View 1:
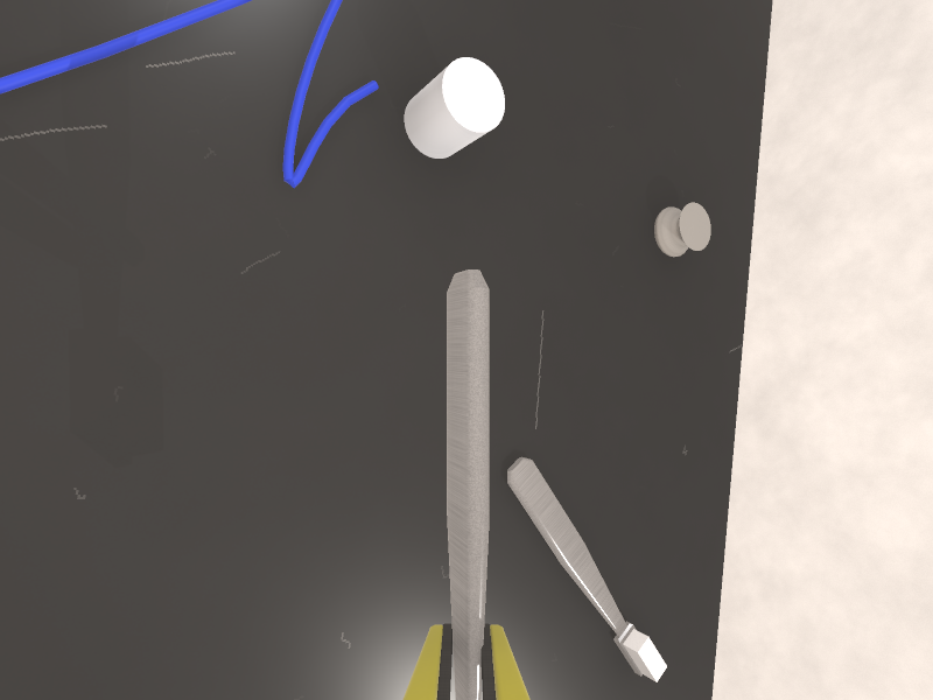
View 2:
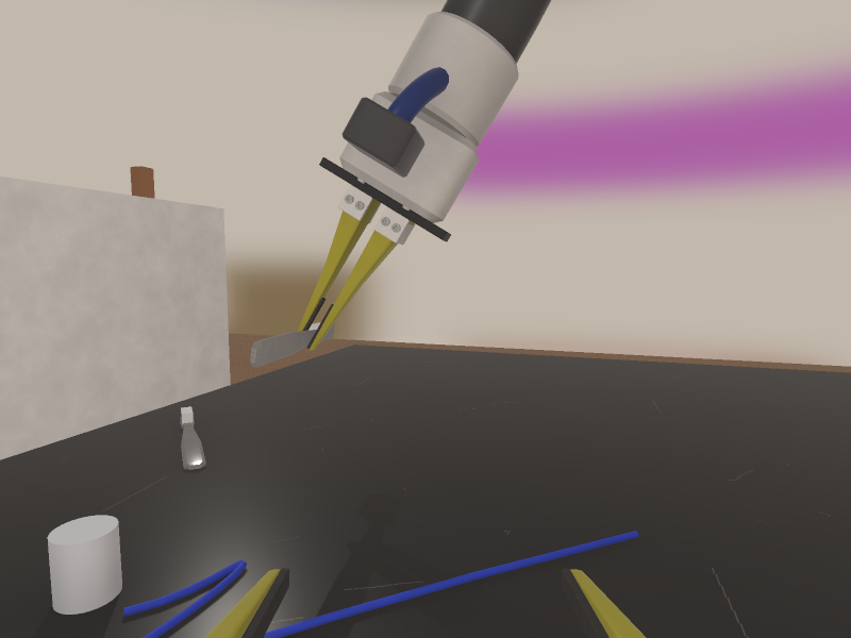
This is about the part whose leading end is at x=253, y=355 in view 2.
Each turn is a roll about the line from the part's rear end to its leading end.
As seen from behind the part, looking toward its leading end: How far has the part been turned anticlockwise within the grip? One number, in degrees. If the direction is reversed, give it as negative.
-24
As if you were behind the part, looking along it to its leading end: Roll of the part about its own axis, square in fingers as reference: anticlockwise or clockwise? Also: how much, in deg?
24 degrees clockwise
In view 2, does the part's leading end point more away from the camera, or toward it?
toward
